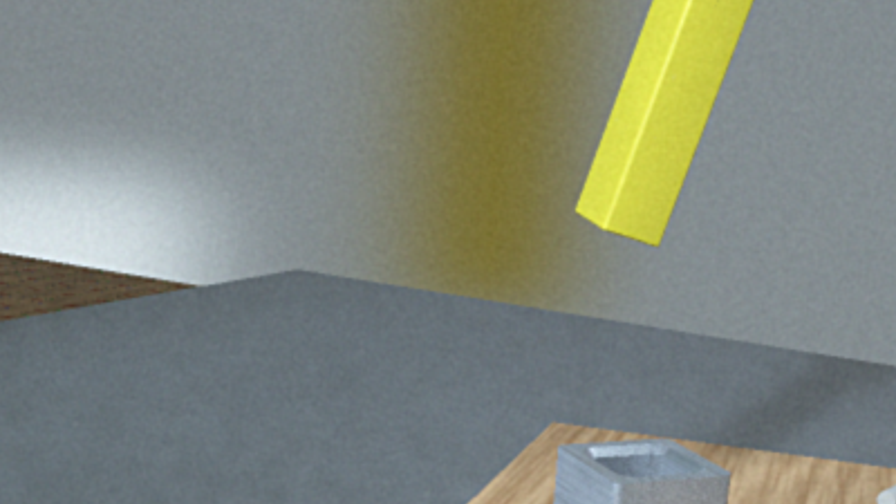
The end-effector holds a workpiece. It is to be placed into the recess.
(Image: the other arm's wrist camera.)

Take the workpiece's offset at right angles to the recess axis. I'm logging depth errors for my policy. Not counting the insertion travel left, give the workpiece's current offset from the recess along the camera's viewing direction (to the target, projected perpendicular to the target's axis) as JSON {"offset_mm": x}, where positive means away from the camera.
{"offset_mm": 17.1}
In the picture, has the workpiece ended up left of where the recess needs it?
Yes
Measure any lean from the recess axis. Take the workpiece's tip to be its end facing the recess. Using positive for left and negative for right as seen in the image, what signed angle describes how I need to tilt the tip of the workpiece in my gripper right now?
-16°
